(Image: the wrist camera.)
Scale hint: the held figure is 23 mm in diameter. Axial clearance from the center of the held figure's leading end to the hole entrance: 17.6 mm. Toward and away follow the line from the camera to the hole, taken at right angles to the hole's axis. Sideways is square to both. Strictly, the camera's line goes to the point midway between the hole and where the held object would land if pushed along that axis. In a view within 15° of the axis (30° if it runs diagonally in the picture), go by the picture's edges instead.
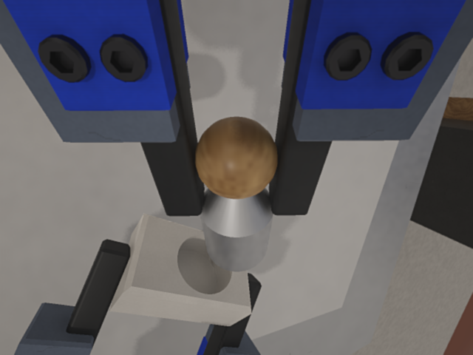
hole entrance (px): [206, 262]
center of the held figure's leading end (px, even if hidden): [237, 242]
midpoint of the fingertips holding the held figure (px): [236, 201]
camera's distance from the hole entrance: 10.6 cm
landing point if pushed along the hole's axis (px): [214, 263]
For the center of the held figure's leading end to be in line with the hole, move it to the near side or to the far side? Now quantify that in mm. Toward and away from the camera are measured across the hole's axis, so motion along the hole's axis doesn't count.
2.9 mm to the near side
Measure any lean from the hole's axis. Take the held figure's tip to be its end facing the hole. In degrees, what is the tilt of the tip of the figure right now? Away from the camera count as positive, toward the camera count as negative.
+26°
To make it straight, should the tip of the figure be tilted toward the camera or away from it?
The tip should be tilted 26° toward the camera.
